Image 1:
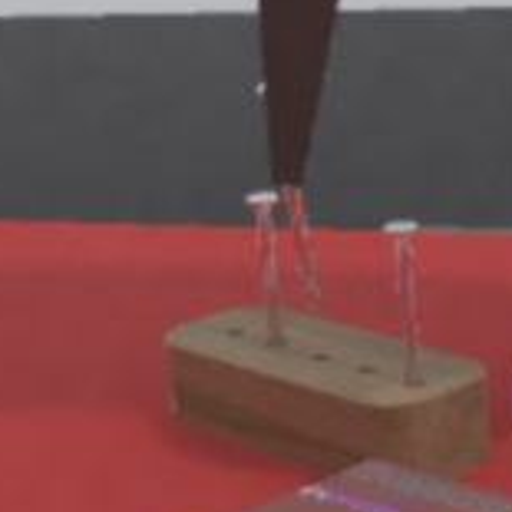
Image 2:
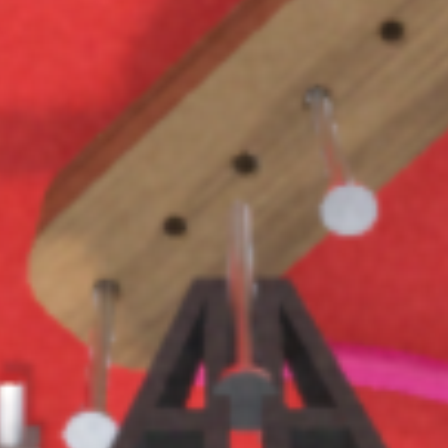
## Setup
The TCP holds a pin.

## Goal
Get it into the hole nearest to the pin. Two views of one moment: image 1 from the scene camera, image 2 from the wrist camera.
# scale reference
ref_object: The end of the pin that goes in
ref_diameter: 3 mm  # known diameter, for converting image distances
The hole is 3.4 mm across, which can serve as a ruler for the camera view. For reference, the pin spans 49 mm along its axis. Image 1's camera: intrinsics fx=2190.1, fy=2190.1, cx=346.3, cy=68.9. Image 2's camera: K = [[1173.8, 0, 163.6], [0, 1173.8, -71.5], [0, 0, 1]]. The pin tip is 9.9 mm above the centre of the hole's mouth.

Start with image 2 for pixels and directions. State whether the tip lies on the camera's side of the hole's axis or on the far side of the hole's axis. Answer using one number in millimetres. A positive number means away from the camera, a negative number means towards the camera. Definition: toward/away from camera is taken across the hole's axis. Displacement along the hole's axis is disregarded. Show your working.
Image 2: tip at (238, 198), hole at (244, 166)
Image 1: tip at (315, 313), hole at (320, 356)
Let g be the gap along the axis, d the offset away from image 2's camera, and s the offset to the right in image 2
s ≈ -1.5 mm
In image 2 it looks 4.2 mm out along the axis: 0.45 g + 0.9 d + 0.01 s = 4.2
In image 1 it looks 8.9 mm out along the axis: 0.95 g + 0.31 s = 8.9
Solving: g = 9.9 mm, d = -0.2 mm
Final answer: -0.2

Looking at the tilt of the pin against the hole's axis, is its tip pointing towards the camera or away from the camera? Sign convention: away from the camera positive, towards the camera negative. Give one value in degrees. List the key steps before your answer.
If it were straight, the pin would be seen about 28° from end-on
It's seen about 23° from end-on
Its back end leans 28 - 23 = 5° towards the camera, so its tip points away from the camera
Final answer: 5

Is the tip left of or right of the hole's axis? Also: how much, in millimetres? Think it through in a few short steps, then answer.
Tip at (238, 198), hole at (244, 166)
Gap along the axis ≈ 9.9 mm
Pushed straight in, it lands at (234, 165)
Its miss has a component of 10.1 px left
Scale that way ≈ 6.9 px/mm
Offset = 10.1 / 6.9 = 1.5 mm
Final answer: Left, 1.5 mm
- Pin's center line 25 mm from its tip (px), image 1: (293, 197)
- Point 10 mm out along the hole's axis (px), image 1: (316, 310)
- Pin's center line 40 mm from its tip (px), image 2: (243, 354)
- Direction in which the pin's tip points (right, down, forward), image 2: [0.05, -0.18, 0.98]
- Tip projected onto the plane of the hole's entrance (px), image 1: (319, 359)
